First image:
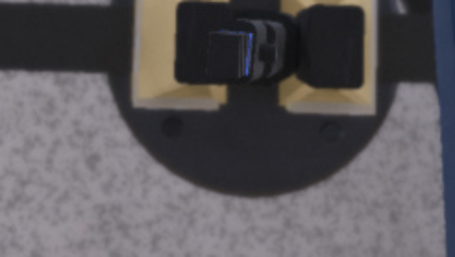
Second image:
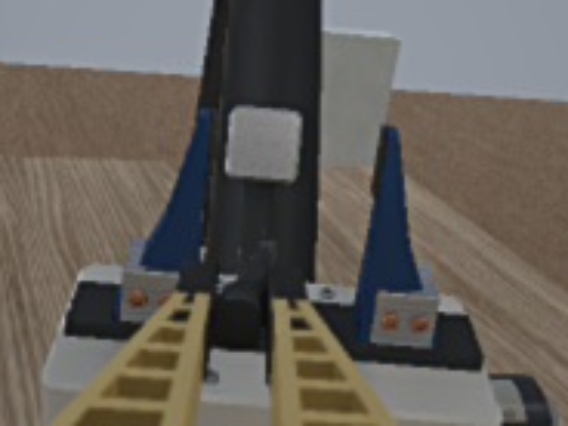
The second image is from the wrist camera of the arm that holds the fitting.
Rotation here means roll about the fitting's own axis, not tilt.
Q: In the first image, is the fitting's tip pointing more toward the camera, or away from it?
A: toward
